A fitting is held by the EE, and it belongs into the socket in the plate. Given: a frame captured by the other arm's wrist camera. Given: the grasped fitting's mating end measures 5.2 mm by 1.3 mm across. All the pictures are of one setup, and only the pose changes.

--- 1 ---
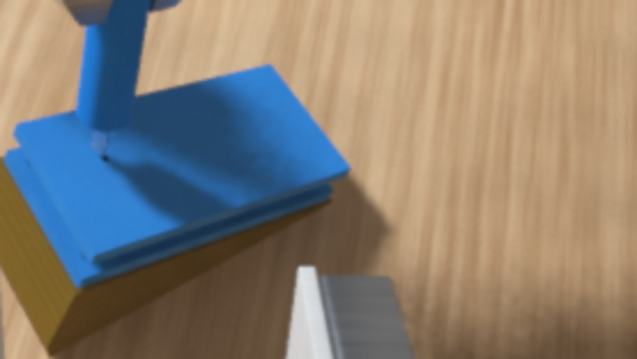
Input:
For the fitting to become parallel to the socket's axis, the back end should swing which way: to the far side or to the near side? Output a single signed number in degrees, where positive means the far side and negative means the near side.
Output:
-9.9
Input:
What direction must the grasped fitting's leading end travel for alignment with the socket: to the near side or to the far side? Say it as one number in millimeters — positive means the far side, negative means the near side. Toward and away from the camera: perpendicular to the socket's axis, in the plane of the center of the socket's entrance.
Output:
+1
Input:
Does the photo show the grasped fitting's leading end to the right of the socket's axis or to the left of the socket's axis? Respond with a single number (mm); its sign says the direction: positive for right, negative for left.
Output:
-1
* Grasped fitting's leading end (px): x=98, y=150

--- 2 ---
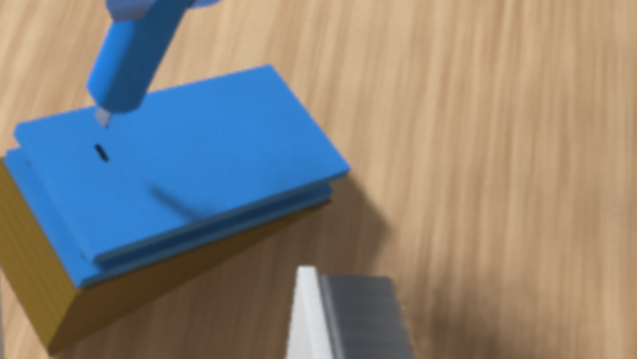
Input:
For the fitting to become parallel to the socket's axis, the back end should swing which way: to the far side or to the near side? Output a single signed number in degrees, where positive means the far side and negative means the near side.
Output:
0.0
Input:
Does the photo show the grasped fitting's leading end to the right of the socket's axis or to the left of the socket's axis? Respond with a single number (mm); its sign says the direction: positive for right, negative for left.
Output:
-3
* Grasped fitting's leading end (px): x=101, y=121

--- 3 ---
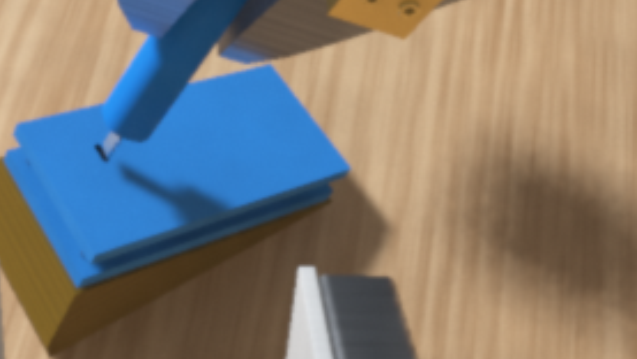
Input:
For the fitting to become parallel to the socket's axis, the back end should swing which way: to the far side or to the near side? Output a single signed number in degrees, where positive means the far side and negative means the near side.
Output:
-8.7
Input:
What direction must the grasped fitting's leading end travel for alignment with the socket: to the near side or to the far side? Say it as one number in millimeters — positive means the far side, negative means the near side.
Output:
+2
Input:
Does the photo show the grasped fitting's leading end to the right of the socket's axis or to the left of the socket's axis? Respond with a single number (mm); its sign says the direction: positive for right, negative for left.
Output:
+1
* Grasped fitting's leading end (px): x=106, y=150

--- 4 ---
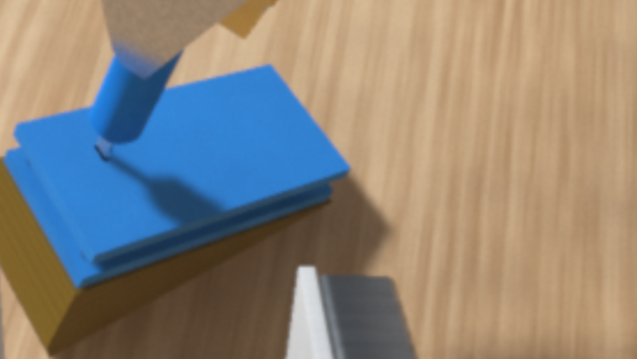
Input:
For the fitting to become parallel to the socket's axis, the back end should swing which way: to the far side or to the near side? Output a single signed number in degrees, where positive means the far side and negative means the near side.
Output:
0.0
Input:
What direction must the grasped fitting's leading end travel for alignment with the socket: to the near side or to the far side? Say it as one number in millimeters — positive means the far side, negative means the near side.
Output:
0
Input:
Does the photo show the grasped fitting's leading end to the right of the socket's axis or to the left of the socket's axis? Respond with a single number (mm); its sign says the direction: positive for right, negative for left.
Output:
0
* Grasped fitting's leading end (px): x=102, y=150

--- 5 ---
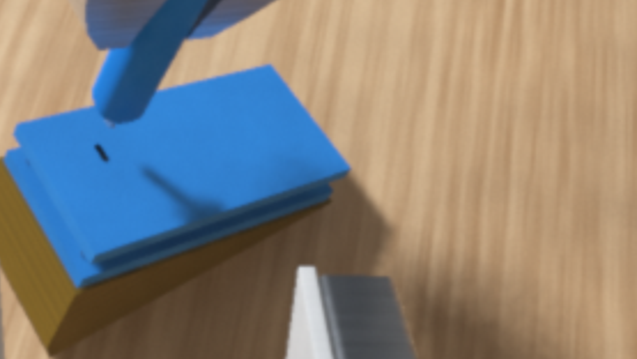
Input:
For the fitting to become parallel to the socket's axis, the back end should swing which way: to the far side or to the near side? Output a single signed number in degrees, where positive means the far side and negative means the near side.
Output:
+11.8
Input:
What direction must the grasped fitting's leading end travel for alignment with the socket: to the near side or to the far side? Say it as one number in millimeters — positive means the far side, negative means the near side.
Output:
-3
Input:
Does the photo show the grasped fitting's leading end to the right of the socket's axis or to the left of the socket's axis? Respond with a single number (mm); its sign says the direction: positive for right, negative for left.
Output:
-2
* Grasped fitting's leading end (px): x=107, y=121

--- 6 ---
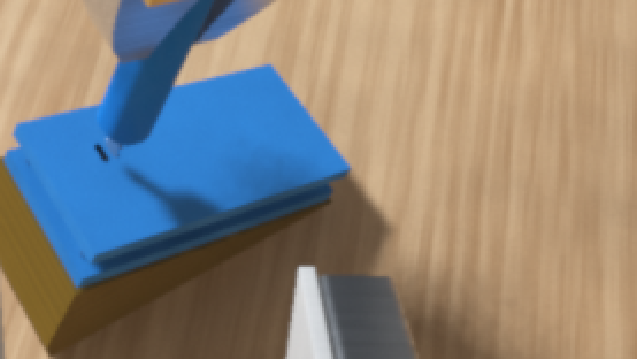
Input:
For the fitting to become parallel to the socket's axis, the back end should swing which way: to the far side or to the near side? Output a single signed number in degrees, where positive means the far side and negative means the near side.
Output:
+1.4
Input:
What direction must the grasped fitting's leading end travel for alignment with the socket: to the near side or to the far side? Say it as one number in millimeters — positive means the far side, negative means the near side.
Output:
+1
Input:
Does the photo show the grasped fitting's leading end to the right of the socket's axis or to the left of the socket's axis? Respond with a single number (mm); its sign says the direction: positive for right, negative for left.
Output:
+2
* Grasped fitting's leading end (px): x=111, y=150

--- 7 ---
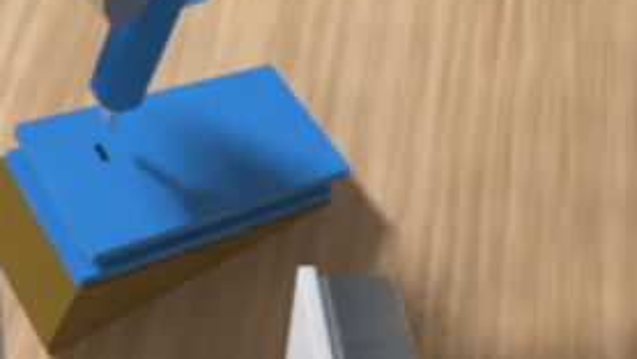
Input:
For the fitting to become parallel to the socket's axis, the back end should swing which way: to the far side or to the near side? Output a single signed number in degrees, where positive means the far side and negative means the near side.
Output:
+2.4
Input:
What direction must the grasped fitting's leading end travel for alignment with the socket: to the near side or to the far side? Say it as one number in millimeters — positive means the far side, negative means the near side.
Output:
-5
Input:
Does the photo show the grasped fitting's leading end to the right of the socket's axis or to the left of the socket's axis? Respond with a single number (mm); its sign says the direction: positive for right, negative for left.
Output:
-3
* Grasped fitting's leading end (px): x=105, y=118

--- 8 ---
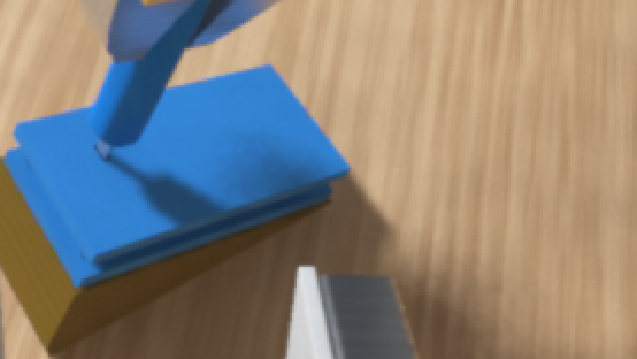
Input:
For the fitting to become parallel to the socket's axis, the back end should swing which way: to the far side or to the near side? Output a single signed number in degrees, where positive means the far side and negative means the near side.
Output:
0.0
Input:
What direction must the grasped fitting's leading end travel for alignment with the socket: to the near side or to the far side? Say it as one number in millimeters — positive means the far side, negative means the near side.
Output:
0
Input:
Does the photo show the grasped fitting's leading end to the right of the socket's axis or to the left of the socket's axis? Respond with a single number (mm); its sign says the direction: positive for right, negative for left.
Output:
0
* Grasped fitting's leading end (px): x=102, y=152
